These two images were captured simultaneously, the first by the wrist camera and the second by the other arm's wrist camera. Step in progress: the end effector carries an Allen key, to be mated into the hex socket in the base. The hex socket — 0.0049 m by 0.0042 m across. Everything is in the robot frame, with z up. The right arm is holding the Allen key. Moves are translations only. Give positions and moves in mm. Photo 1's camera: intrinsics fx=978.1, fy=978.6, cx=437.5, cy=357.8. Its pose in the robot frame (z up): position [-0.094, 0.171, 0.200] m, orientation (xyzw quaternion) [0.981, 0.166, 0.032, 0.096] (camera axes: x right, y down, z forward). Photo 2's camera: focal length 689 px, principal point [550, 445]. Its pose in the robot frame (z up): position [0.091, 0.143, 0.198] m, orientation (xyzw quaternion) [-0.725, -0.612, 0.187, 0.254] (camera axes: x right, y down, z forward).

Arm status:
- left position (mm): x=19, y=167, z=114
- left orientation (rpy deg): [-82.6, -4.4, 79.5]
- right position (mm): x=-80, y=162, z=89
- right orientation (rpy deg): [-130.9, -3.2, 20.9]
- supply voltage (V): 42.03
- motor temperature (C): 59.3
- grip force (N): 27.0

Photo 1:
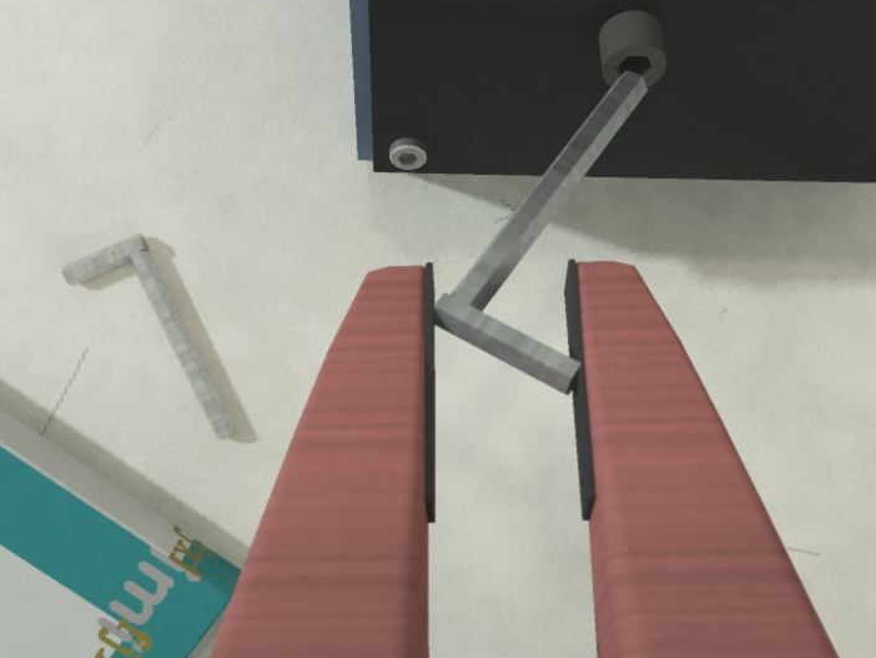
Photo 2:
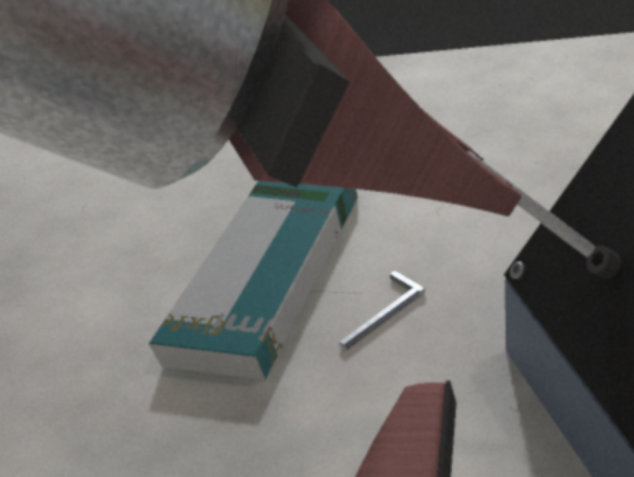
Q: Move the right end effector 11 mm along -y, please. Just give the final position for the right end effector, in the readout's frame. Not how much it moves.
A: x=-80, y=151, z=89

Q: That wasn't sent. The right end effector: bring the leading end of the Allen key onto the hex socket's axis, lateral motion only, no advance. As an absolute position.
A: x=-79, y=162, z=88
